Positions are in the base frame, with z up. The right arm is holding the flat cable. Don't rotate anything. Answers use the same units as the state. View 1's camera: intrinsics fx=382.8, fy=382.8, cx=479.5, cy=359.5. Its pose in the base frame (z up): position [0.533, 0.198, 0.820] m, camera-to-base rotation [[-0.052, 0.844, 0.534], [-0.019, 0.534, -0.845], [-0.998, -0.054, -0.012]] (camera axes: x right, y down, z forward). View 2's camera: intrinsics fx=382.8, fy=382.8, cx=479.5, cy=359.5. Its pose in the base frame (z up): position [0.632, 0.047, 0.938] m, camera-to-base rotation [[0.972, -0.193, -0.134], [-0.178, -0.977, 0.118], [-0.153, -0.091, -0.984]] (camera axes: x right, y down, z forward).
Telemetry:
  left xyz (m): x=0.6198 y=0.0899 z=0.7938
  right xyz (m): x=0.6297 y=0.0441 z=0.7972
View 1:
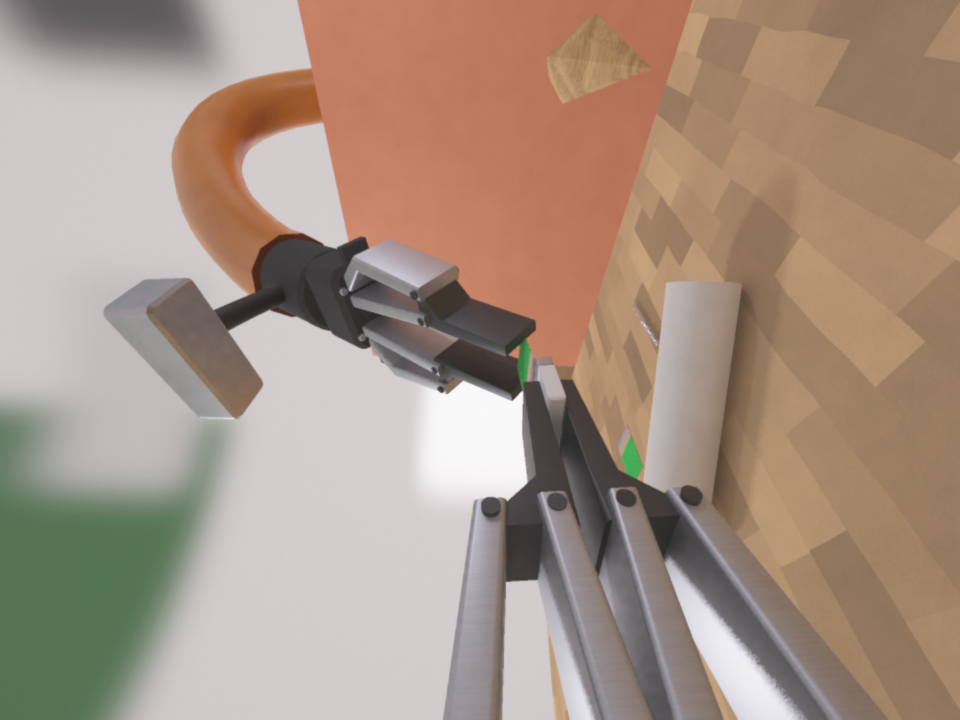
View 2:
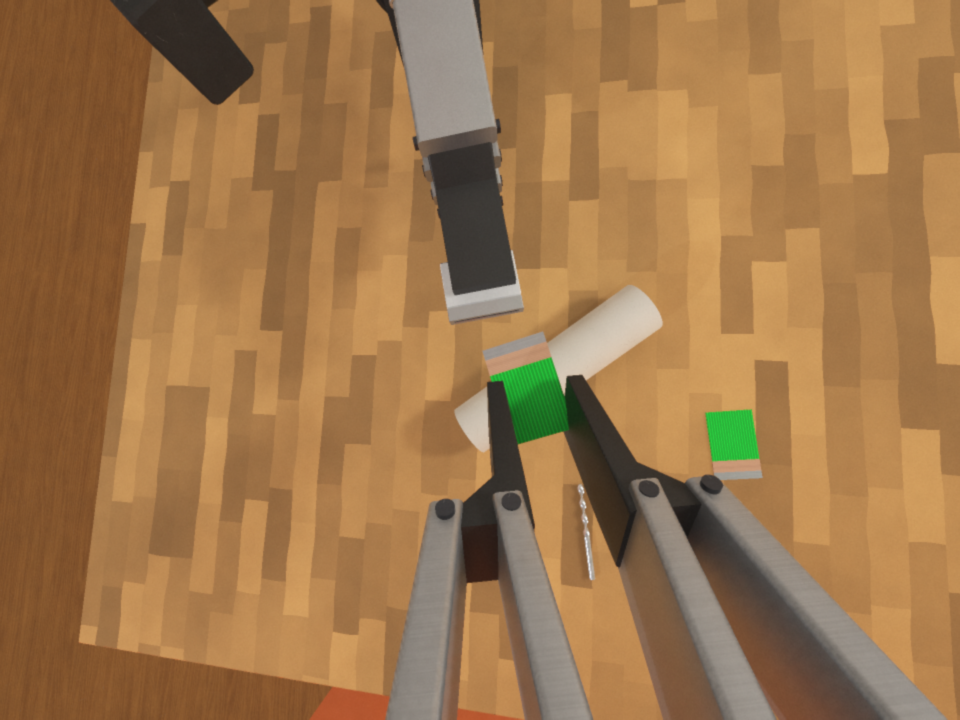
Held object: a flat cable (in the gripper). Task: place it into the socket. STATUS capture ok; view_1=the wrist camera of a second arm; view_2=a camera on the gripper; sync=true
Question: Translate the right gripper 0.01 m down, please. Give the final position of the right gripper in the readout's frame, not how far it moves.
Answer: x=0.6297 y=0.0441 z=0.7872
